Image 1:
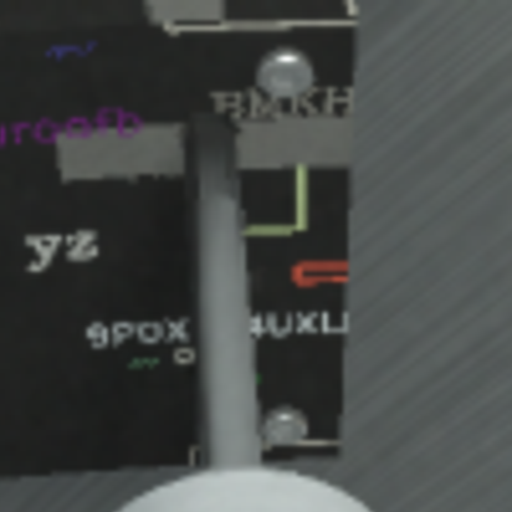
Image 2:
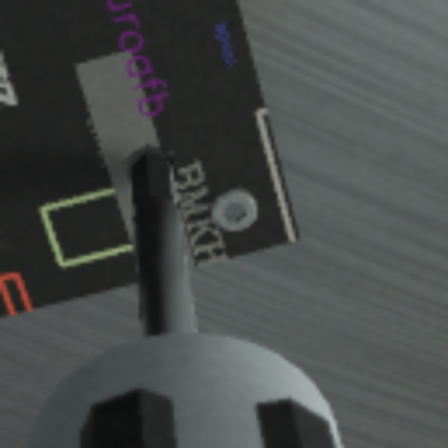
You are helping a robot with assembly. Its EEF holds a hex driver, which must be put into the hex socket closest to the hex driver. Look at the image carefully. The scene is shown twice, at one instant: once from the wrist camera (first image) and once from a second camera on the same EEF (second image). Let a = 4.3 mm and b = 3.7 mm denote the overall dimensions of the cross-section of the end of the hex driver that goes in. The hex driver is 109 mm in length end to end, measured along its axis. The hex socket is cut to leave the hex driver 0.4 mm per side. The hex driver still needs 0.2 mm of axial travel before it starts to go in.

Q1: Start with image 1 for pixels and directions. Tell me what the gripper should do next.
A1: It's lined up and straight, so guide it straight in.
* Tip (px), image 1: (209, 136)
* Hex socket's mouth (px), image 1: (208, 135)
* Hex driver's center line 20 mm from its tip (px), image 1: (220, 302)
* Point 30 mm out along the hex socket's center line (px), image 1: (228, 396)
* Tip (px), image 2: (151, 170)
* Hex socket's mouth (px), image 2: (151, 169)
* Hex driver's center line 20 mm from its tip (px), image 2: (162, 273)
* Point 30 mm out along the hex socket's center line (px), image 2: (170, 337)
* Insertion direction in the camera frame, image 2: [-0.10, -0.28, 0.95]
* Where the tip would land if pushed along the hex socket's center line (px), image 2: (151, 169)
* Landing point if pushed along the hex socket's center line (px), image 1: (209, 134)
